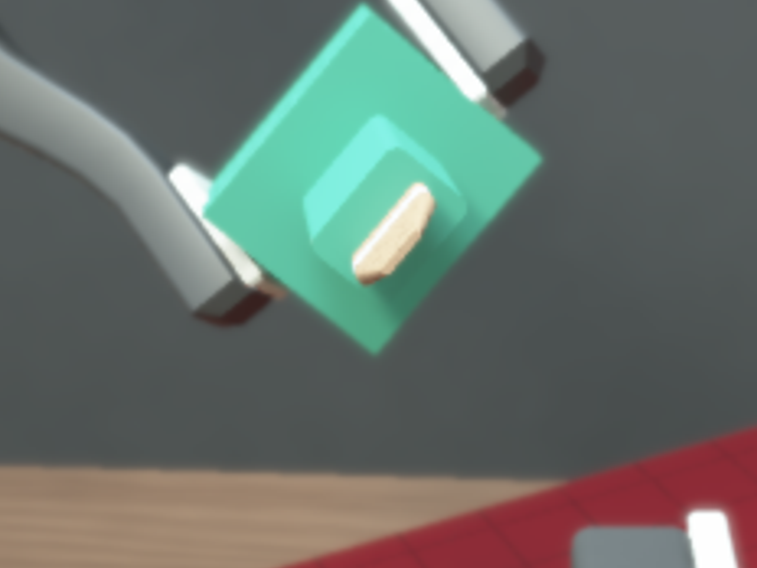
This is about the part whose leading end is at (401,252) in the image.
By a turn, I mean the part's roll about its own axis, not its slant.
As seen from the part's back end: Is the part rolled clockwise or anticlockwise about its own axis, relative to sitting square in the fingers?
Clockwise

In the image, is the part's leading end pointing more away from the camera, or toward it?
Toward
